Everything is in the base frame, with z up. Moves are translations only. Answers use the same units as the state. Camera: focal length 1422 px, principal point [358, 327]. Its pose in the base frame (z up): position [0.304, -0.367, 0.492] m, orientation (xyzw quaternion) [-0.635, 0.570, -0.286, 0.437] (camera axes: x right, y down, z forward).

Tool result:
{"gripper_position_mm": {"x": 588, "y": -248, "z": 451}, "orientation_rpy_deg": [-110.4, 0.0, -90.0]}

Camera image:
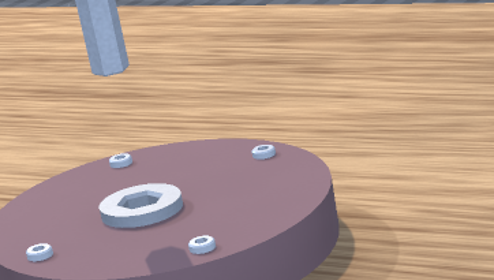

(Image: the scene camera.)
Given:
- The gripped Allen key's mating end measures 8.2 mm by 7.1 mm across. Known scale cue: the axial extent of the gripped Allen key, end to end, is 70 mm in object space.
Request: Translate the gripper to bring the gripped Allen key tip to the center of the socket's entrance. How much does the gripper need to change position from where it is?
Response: {"x": 0, "y": 0, "z": -30}
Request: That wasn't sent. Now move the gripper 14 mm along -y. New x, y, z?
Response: {"x": 588, "y": -262, "z": 451}
